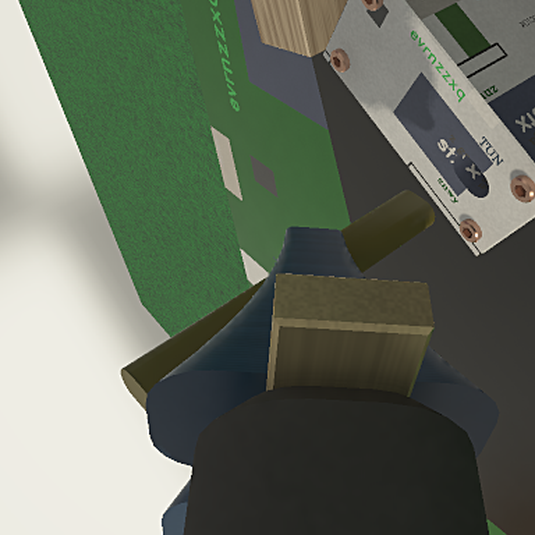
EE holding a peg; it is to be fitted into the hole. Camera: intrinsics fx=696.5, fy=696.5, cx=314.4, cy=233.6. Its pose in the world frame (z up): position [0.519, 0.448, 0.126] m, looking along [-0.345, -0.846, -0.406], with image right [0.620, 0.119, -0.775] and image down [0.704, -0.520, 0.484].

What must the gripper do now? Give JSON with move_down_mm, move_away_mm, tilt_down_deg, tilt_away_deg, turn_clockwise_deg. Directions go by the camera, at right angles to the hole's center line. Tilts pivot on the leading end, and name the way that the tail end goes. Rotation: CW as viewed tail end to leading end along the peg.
{"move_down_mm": 0.6, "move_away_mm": -0.1, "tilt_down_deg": 0, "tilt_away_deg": 9, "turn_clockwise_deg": 24}
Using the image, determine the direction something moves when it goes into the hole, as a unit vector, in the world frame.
[0.00, 0.00, -1.00]
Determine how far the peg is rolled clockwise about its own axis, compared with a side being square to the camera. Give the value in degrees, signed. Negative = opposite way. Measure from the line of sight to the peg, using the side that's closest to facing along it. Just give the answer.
-30
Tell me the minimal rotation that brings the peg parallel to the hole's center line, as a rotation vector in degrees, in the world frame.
[9, -3, 0]
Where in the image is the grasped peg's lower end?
(416, 208)
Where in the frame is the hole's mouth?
(470, 176)
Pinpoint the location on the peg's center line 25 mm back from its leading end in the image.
(326, 267)
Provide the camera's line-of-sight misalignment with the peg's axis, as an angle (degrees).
49
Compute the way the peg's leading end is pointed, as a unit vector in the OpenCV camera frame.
[0.71, -0.44, 0.55]
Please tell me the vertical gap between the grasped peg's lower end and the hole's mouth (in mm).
14.9
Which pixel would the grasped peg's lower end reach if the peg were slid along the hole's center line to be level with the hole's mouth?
(468, 173)
